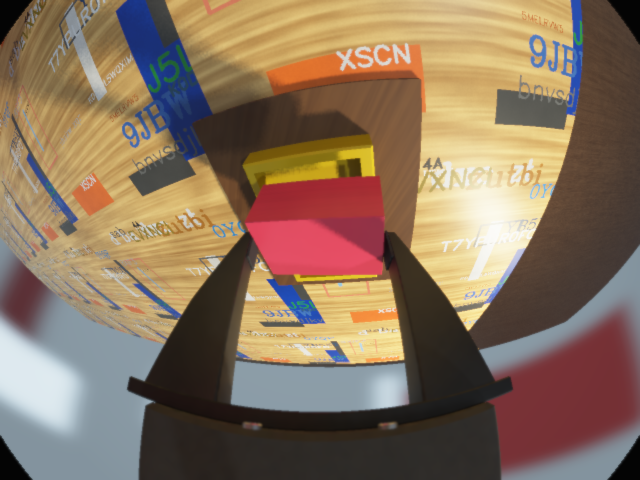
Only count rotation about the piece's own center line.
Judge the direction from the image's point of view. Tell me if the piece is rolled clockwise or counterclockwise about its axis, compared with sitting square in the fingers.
Counterclockwise
